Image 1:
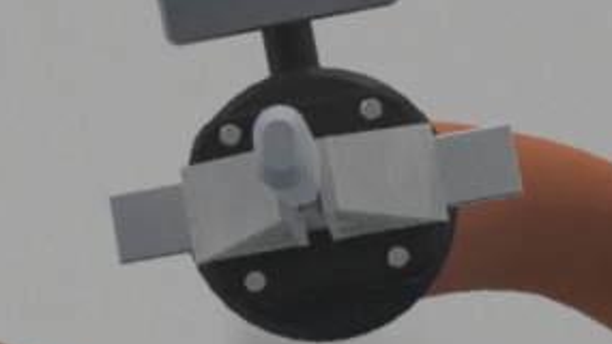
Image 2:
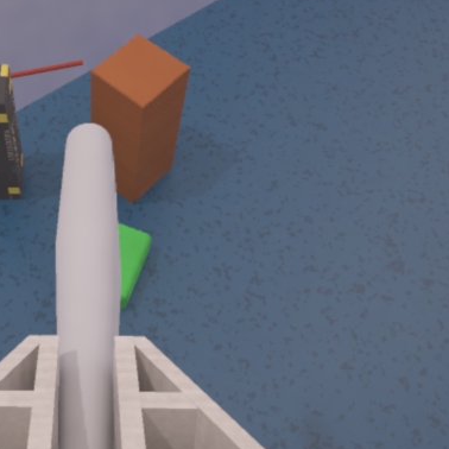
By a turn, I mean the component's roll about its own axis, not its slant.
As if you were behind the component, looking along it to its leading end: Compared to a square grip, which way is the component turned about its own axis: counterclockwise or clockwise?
Counterclockwise
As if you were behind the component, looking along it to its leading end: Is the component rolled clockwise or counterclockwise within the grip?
Counterclockwise
